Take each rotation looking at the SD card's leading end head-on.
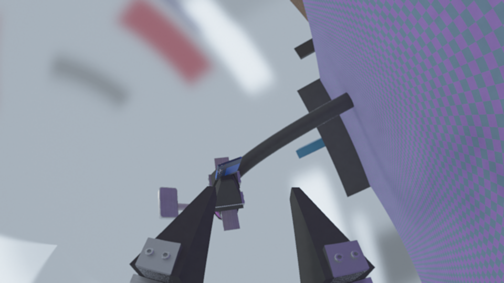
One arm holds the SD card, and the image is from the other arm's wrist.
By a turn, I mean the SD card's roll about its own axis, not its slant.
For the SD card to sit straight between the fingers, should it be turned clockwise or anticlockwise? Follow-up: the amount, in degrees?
Clockwise, 18 deg
